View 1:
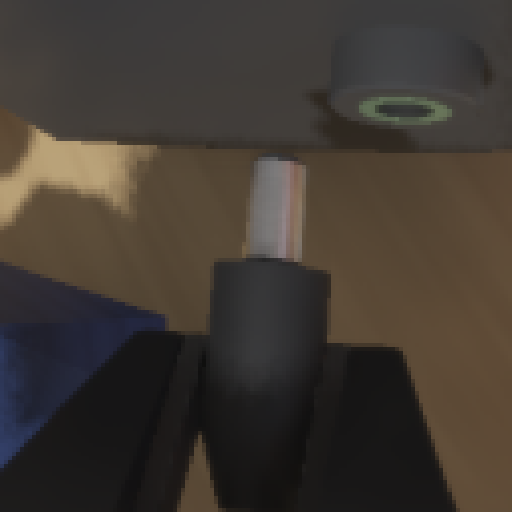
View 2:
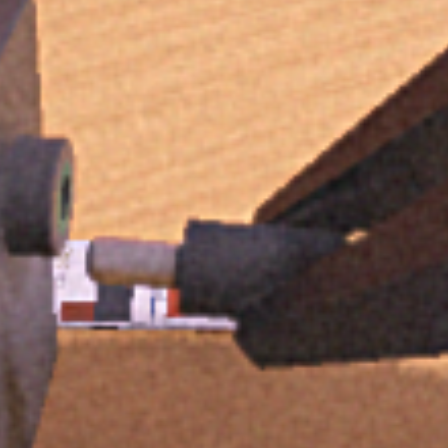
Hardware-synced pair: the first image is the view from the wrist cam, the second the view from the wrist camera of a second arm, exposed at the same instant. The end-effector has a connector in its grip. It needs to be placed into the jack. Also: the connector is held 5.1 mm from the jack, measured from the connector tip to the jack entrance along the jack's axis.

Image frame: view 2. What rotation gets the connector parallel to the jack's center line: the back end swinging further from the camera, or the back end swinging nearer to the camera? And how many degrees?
1° further
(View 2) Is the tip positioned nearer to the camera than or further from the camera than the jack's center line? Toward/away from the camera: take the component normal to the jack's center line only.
Nearer
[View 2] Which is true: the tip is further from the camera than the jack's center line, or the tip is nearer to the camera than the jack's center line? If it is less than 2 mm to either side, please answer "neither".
Nearer
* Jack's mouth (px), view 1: [404, 110]
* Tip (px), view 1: [281, 158]
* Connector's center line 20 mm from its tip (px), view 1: [265, 363]
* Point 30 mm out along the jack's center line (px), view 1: [393, 422]
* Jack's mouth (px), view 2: [64, 198]
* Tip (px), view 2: [88, 258]
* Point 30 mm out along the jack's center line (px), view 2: [311, 218]
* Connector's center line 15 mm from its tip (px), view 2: [219, 270]
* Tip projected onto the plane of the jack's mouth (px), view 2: [44, 255]
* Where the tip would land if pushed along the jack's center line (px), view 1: [285, 108]
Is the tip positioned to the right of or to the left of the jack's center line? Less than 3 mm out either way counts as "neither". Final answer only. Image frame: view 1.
Left
